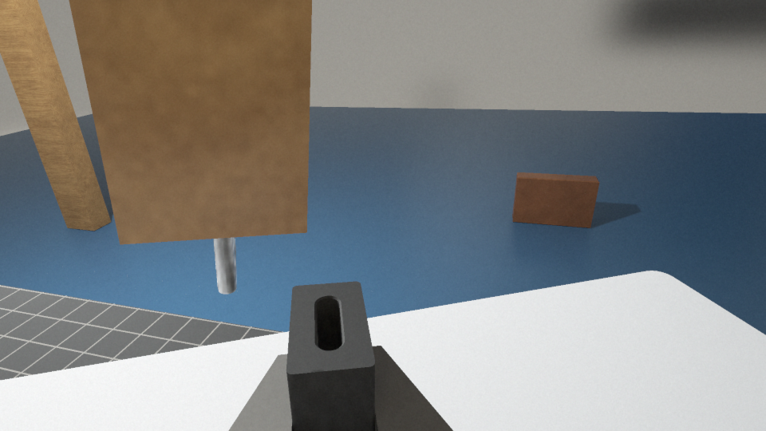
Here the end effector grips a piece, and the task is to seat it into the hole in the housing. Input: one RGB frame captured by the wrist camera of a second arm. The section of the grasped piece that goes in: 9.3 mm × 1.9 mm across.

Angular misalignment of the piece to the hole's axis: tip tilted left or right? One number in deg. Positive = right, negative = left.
-4
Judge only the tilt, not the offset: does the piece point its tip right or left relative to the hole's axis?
left
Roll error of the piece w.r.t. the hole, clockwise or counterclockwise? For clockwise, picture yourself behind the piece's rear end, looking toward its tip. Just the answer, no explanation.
counterclockwise
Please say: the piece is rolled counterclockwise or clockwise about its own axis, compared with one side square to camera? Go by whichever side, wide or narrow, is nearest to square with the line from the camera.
clockwise
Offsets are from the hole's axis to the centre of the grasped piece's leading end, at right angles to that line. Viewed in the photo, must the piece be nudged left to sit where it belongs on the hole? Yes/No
No
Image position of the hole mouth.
(328, 320)
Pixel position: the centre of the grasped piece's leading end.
(227, 272)
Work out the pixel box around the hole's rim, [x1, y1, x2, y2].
[316, 296, 342, 349]
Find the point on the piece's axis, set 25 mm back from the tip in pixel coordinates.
(209, 38)
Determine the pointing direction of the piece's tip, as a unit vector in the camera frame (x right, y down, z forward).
[-0.07, 0.91, 0.41]
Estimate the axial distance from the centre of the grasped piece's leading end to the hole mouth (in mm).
8.1 mm
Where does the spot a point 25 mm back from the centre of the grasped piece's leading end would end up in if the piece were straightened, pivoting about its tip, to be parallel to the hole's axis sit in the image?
(188, 37)
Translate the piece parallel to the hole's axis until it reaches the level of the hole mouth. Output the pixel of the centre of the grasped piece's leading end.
(237, 328)
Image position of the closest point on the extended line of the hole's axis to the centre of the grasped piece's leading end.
(325, 265)
